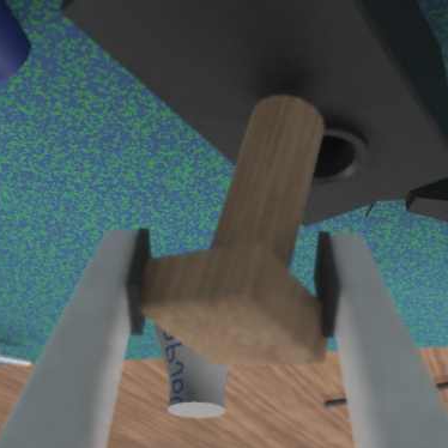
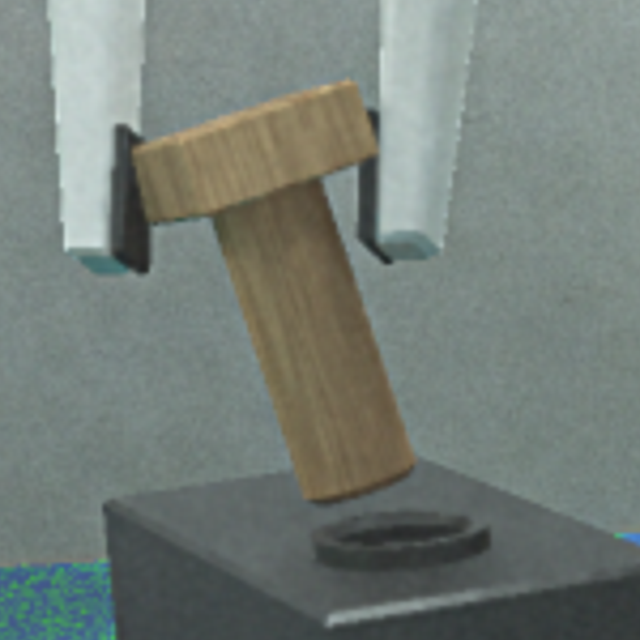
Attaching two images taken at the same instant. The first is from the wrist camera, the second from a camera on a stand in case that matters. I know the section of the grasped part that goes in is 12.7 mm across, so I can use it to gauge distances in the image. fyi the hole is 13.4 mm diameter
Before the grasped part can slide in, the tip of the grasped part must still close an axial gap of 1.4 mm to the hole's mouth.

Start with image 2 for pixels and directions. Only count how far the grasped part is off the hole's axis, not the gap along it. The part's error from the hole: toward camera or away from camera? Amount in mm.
Away from camera, 15.2 mm.
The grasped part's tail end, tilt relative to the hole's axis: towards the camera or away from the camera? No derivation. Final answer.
away
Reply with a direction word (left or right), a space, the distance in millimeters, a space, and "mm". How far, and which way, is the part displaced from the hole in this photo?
left 3.4 mm
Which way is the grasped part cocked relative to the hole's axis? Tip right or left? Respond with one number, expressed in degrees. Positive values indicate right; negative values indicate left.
13
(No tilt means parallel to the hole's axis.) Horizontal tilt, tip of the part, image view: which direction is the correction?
Left
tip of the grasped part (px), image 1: [288, 118]
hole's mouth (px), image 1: [320, 161]
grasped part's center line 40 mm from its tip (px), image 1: [231, 322]
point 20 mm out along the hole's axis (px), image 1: [326, 250]
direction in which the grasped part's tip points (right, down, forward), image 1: [0.25, -0.87, 0.44]
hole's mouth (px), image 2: [399, 528]
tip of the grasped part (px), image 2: [363, 489]
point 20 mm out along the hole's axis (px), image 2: [381, 338]
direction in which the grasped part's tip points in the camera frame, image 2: [0.32, 0.95, -0.01]
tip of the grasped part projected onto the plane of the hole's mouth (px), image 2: [364, 502]
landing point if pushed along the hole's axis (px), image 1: [288, 111]
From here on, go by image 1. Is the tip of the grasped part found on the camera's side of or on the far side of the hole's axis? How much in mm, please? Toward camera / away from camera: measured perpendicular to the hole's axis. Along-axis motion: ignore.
camera's side, 14.6 mm
